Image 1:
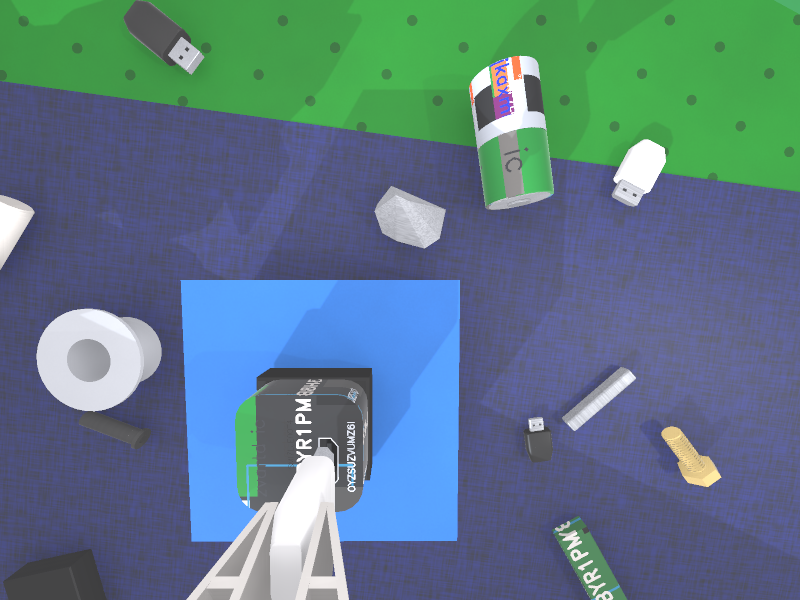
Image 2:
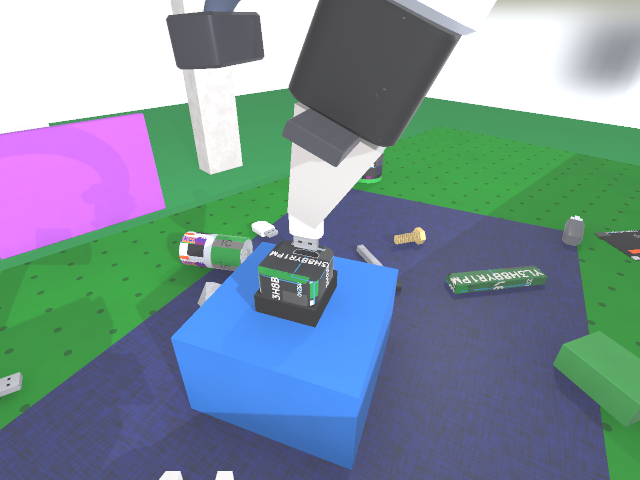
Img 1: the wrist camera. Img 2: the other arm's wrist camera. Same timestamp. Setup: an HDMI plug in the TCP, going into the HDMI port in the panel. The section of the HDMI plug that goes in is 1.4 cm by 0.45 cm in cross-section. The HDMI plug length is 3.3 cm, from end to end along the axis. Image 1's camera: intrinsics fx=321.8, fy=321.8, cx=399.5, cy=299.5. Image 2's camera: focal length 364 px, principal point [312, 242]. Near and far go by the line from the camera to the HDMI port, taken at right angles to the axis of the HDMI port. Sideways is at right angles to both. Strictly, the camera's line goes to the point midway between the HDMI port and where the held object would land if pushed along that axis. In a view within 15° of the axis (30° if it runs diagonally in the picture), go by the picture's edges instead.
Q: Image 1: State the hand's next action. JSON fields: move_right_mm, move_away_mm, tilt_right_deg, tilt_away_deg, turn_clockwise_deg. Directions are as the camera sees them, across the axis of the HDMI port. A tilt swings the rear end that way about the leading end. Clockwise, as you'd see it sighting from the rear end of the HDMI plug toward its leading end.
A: {"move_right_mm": -0.1, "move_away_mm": 0.2, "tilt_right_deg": 0, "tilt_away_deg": 0, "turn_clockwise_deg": 0}
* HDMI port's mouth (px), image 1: [328, 462]
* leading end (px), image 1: [326, 470]
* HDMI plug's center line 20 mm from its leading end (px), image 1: [305, 522]
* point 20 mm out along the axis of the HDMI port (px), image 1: [310, 510]
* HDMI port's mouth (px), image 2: [306, 253]
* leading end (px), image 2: [306, 247]
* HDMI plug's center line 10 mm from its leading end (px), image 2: [306, 232]
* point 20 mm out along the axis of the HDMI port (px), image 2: [306, 222]
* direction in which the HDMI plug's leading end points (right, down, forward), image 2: [0.01, 0.85, 0.52]
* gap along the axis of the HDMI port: 4.0 mm
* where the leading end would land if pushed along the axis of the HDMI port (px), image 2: [306, 252]
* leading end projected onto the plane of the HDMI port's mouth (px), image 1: [329, 462]
